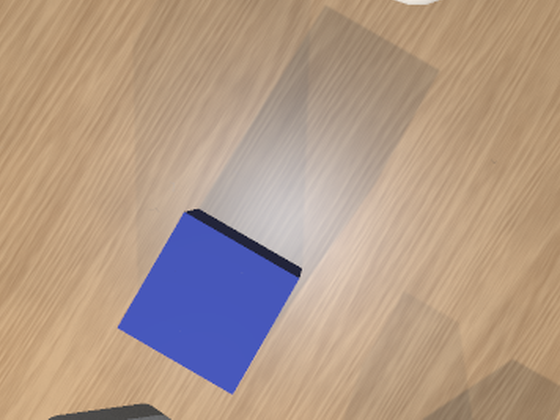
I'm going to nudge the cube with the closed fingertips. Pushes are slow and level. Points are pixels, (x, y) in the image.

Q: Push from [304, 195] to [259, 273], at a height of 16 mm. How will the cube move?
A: It slides, and turns clockwise by about 15° (seen from above).
